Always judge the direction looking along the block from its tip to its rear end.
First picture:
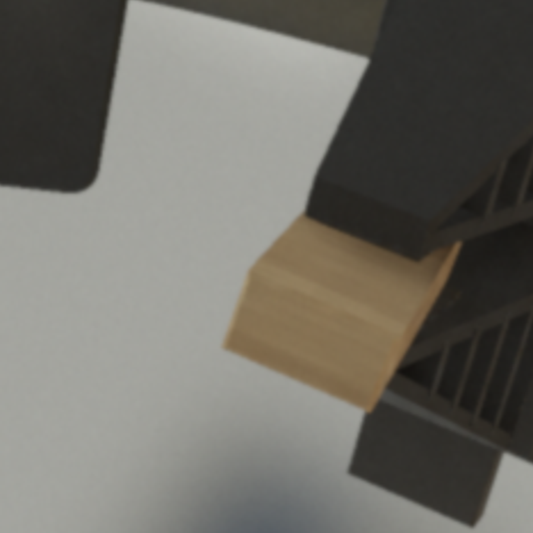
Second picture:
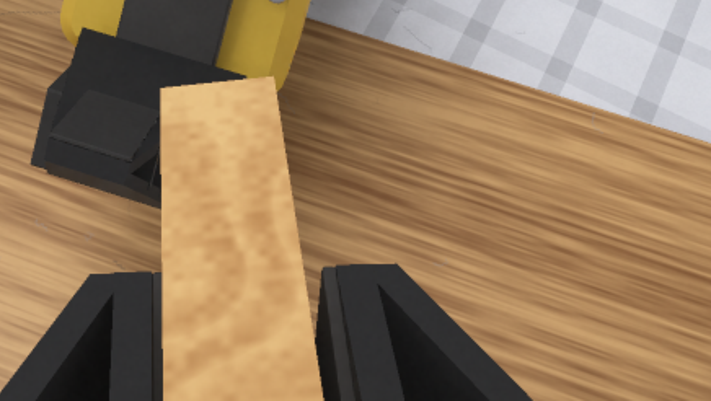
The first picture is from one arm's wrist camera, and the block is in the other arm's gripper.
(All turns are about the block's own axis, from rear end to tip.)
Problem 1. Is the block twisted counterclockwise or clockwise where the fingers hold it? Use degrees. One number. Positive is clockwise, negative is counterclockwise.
5
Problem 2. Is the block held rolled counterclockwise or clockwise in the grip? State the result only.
Clockwise
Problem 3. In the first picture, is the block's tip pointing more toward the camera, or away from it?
Toward
